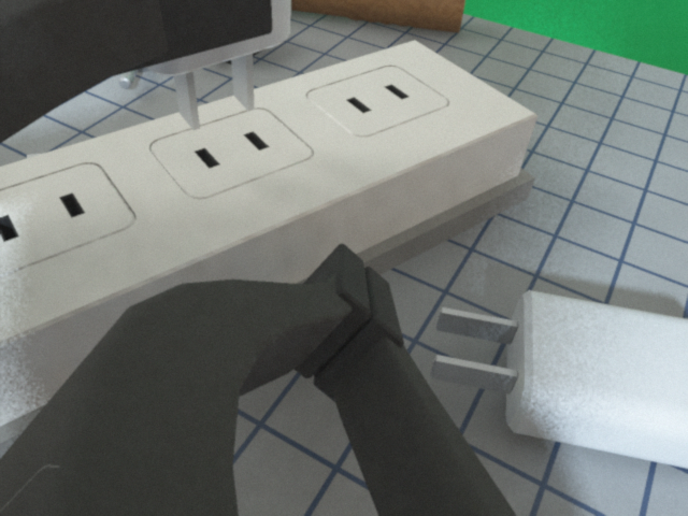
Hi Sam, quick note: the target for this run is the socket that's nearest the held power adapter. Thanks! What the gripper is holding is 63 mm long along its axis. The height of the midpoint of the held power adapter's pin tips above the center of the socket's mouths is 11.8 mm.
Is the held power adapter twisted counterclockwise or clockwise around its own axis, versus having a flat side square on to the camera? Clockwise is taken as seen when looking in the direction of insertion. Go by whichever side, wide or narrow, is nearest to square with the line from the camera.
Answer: Counterclockwise
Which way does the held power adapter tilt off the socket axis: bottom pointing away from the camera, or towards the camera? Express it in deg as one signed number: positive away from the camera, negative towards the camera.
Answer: +6
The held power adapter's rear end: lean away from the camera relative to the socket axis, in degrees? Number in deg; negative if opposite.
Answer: -6
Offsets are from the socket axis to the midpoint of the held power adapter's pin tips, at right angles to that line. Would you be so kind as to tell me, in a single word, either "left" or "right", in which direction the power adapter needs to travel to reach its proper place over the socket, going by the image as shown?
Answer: right
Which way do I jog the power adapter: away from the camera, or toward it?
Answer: away
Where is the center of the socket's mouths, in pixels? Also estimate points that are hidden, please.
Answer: (232, 149)
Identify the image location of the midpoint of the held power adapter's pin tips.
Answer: (217, 112)
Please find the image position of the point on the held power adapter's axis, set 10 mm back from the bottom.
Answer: (213, 71)
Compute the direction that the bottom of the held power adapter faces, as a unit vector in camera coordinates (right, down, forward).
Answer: [-0.09, 0.61, 0.79]
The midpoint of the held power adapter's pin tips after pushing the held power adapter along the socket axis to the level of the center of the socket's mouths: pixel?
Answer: (223, 158)
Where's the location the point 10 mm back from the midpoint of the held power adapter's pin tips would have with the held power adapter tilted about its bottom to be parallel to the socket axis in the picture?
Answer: (212, 68)
